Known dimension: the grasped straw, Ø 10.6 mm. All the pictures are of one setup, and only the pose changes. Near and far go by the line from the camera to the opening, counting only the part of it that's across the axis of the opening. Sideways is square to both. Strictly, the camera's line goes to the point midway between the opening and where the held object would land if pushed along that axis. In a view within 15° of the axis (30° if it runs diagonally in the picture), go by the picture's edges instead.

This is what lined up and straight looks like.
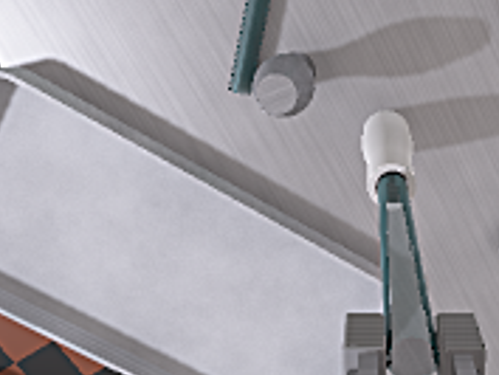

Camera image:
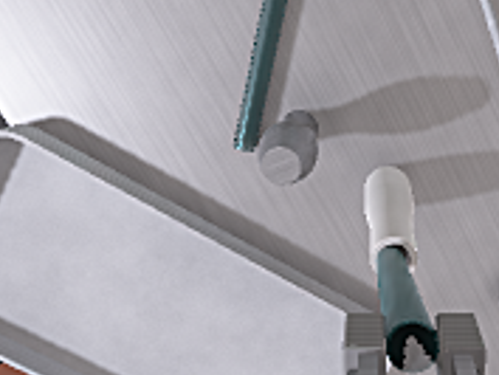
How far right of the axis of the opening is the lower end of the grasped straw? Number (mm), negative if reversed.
-1.6

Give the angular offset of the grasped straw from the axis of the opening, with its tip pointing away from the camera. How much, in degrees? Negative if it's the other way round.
+14

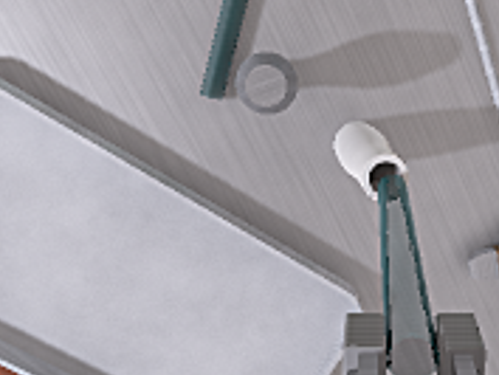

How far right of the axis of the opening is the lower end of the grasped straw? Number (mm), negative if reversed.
+2.3

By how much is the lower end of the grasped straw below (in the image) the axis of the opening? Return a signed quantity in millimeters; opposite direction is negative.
+3.6

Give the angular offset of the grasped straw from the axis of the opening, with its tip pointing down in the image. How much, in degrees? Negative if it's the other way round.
-5

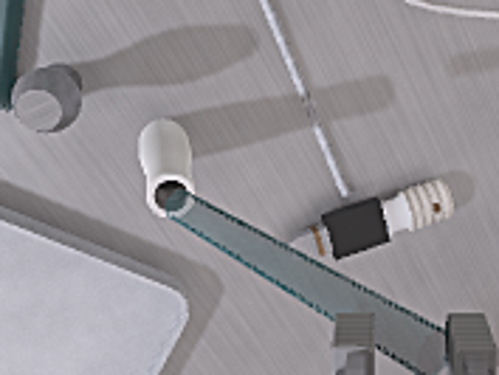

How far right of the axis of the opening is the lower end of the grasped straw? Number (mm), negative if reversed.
+2.5

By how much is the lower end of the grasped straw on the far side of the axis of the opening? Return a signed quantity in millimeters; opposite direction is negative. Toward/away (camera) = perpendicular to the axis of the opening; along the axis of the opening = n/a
-5.2

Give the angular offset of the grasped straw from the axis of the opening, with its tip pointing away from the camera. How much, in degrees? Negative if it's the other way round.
-1

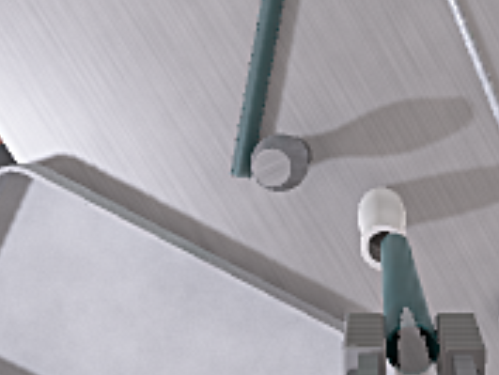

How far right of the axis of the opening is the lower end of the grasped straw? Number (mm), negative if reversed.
+3.9

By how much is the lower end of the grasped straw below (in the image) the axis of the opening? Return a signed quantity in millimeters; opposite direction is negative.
-1.4

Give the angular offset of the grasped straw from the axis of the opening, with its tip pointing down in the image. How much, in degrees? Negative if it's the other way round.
+2

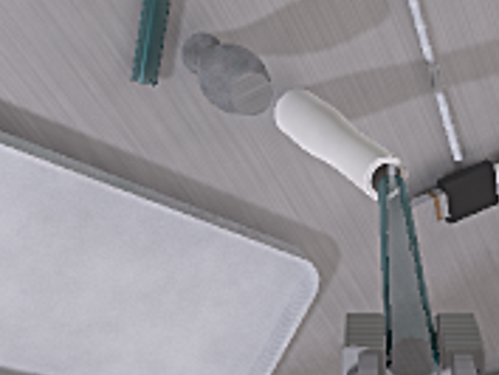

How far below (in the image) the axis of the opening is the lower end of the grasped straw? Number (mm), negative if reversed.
+1.5

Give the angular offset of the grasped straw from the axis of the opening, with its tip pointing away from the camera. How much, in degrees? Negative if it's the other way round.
+23

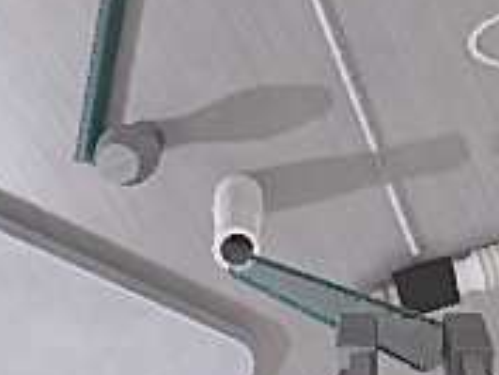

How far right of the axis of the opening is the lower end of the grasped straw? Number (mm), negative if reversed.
+2.1

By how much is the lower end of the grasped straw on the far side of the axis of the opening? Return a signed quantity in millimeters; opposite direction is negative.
+1.2

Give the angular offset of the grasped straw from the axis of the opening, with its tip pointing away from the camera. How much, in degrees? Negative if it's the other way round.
+10

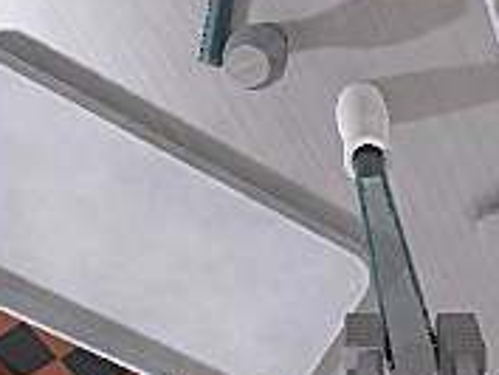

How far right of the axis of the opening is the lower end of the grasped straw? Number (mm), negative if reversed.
-0.3

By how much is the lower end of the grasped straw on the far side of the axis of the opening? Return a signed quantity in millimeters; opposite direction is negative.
+1.5

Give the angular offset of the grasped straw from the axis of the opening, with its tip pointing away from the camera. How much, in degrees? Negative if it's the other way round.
-2
